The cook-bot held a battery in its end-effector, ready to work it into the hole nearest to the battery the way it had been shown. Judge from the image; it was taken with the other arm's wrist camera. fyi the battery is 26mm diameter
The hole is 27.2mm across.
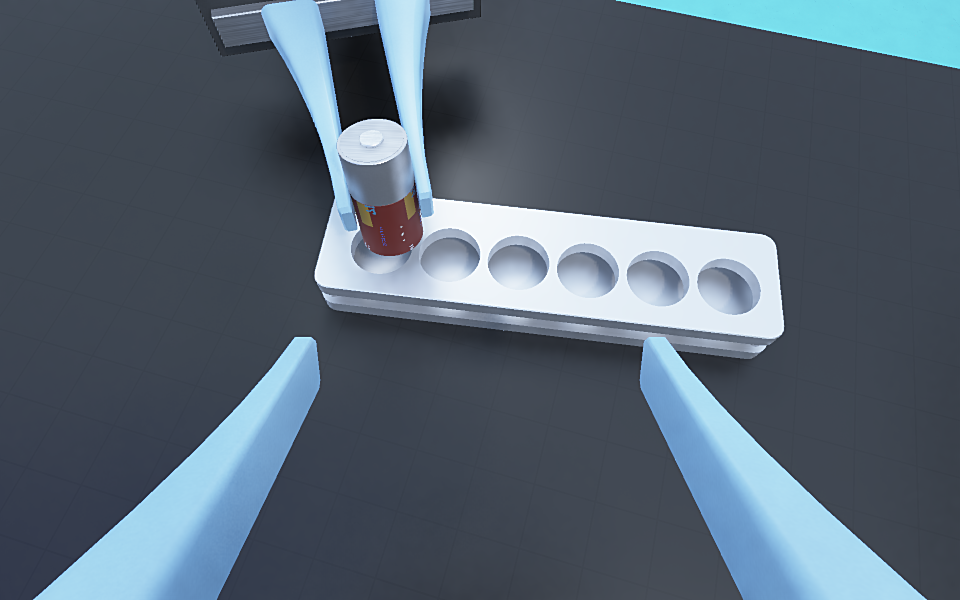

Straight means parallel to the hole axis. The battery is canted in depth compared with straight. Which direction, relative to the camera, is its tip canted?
Toward the camera
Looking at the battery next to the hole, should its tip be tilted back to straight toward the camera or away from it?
Its tip should be tilted back away from the camera.
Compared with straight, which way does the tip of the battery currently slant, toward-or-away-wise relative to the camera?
Toward the camera
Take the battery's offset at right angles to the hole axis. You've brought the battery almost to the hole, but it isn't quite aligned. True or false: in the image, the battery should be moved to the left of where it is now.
True
